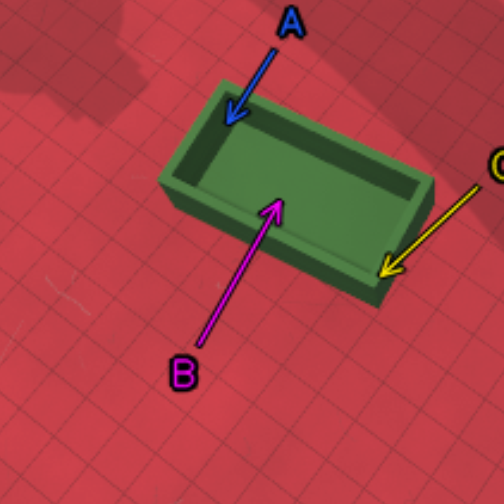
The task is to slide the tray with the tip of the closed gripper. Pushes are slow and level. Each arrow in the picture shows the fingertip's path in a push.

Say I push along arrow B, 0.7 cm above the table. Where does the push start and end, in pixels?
From (199, 344) to (279, 202)

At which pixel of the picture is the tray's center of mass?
(301, 196)

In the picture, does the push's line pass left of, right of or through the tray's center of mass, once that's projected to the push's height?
Left of it

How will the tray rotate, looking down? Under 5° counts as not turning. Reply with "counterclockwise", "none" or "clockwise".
clockwise
